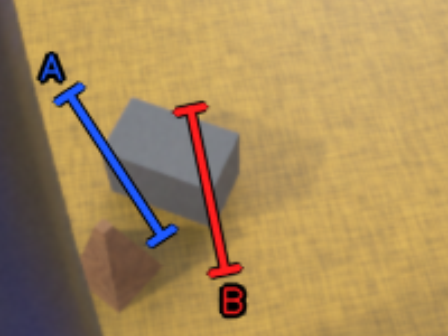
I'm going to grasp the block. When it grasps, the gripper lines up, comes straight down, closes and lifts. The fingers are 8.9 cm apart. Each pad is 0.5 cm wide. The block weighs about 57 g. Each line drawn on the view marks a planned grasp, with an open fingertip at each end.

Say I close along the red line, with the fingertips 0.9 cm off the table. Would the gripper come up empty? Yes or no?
No
